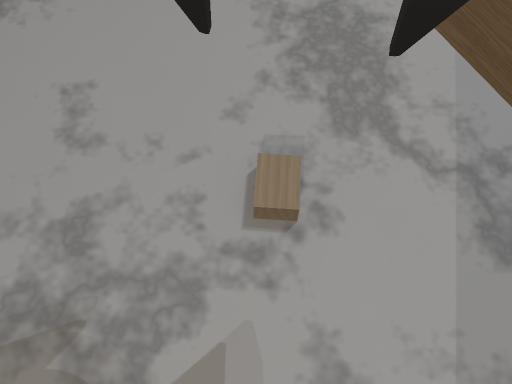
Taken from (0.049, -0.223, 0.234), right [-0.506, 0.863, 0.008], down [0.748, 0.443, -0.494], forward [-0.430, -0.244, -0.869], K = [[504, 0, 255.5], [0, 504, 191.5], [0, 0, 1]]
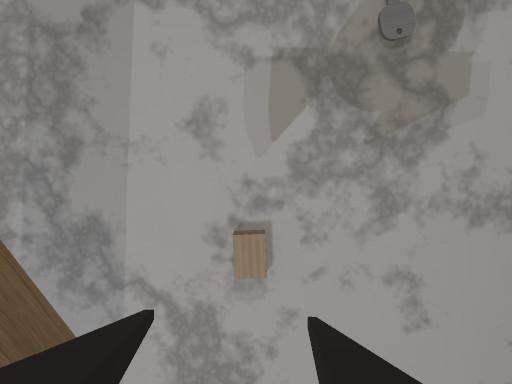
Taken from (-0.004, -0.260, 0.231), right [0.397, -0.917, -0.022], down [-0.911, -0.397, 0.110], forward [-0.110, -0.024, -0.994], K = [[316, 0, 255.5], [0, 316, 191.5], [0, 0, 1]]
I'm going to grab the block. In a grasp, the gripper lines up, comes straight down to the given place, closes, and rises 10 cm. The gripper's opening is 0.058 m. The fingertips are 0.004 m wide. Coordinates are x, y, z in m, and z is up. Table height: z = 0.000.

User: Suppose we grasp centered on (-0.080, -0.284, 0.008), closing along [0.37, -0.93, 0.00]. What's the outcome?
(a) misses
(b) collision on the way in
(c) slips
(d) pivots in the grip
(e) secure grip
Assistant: e
